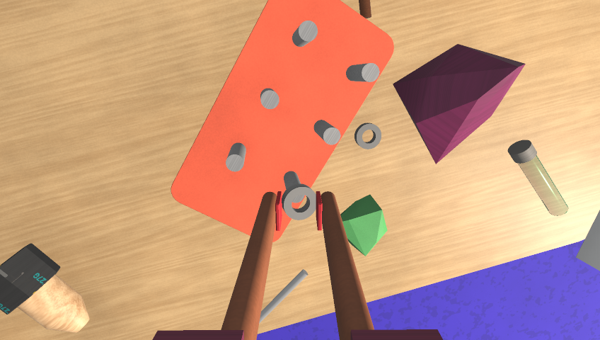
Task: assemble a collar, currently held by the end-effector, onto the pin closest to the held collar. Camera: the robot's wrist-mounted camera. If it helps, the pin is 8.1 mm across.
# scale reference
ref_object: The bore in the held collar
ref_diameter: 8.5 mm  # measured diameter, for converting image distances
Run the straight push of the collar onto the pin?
Not yet. Tilt the collar's rear end 10 deg to the left and 3 deg toward the viewer, pivoting on its leading end. Then slide it straight on.
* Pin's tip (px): (296, 195)
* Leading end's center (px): (297, 199)
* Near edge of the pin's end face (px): (293, 187)
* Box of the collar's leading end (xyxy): [281, 183, 314, 215]
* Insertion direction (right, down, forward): [-0.11, -0.28, 0.95]
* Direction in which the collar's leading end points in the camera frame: [-0.29, -0.27, 0.92]
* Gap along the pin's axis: 0.0065 m
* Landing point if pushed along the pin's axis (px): (296, 195)
